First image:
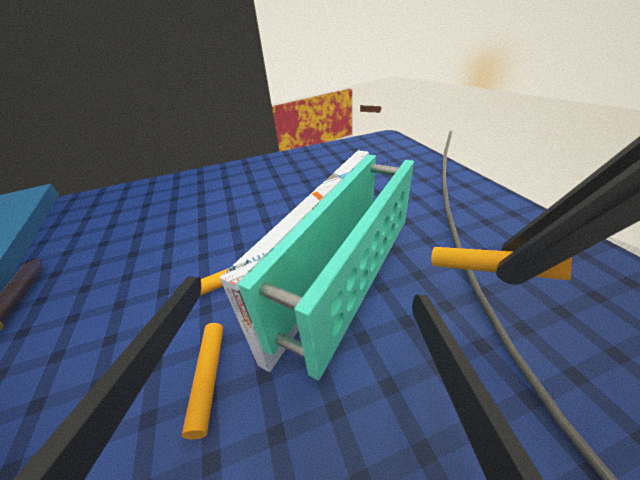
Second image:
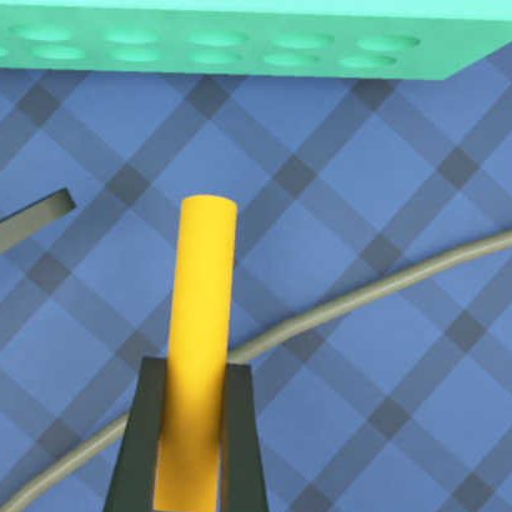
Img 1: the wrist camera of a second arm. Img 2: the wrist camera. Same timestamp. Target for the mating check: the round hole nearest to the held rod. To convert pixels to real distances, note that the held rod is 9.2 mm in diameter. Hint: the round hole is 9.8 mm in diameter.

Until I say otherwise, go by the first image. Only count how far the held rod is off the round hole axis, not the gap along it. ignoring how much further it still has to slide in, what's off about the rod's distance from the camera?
it's too close

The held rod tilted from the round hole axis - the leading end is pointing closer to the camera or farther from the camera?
Farther

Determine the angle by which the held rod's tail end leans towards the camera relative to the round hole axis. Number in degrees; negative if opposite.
15

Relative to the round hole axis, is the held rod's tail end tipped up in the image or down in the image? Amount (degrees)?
Up, 11°

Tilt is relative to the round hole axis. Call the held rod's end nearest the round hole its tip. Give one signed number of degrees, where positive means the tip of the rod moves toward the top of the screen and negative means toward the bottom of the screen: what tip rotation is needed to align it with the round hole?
11
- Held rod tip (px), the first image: (434, 256)
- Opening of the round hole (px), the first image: (383, 245)
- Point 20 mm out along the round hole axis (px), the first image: (422, 256)
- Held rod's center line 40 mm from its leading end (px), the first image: (542, 265)
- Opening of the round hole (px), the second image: (214, 57)
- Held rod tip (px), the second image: (209, 205)
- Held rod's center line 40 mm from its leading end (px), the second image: (188, 454)
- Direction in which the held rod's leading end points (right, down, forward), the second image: [0.07, -0.95, 0.29]
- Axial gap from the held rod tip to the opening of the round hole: 25.2 mm
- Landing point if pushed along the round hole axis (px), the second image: (211, 53)
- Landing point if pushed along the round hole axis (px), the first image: (383, 242)

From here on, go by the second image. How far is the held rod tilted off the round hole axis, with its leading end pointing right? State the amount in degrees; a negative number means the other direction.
3

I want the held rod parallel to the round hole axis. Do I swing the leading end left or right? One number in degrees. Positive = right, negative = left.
-3
